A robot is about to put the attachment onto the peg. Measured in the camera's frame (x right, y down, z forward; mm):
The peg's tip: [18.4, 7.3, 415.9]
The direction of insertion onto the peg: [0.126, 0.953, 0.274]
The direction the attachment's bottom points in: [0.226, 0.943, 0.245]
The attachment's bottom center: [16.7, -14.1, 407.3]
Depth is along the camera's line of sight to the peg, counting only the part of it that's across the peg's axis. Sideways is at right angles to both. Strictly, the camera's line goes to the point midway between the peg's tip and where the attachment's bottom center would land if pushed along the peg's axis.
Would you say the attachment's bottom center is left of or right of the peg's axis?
right
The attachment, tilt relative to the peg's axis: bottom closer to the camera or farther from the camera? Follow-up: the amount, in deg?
1.4° closer
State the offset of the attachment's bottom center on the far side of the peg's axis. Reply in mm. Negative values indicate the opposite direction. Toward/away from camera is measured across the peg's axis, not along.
-2.3
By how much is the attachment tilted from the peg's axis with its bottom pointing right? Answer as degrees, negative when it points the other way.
+5.8
